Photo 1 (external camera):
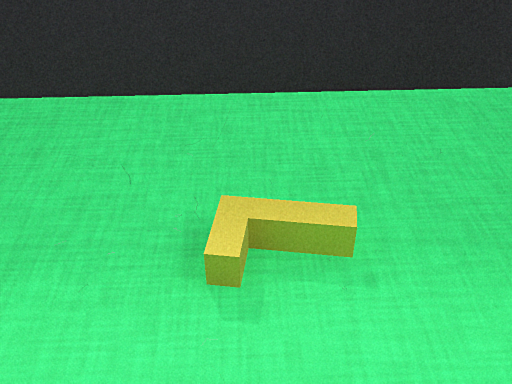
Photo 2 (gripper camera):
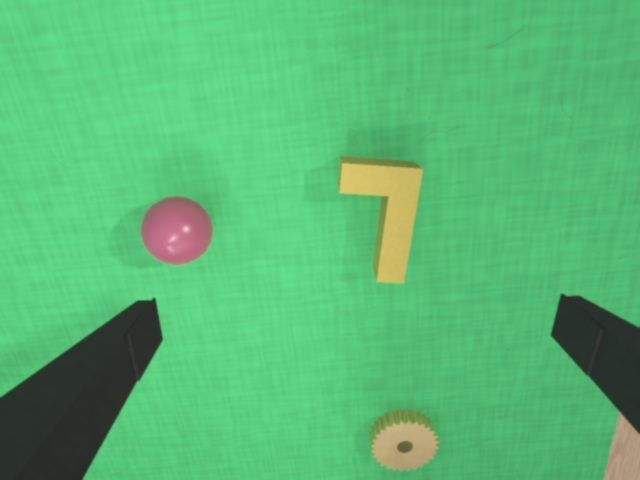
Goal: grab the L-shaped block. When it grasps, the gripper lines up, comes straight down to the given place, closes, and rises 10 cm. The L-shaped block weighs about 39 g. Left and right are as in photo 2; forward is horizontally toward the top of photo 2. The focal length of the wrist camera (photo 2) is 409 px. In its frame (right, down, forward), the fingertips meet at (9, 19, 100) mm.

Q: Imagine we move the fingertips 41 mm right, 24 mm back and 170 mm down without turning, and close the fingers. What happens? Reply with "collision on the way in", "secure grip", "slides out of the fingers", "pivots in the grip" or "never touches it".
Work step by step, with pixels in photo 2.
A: Open fingertips: (320, 205) and (468, 204)
Their height above the table: 6 mm
Way in: clear.
The fingers overlap it by 17 mm from their tips.
Width at the pads: 18 mm
Once gripped, the pads press on it head-on.
Weight: about 39 g
Center of mass: (386, 209), 7 mm horizontally from the middle of where it's gripped
The pads can hold that.
Answer: secure grip

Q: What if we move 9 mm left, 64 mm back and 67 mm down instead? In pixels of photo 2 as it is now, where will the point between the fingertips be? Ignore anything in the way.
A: (320, 356)

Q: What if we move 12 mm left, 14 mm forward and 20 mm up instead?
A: (306, 312)

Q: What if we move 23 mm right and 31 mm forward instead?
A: (468, 192)

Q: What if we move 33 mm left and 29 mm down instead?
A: (243, 265)

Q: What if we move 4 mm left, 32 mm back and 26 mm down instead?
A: (335, 354)

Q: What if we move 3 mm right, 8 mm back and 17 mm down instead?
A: (362, 306)

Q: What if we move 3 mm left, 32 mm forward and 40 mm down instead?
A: (339, 154)

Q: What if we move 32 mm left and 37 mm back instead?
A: (237, 430)
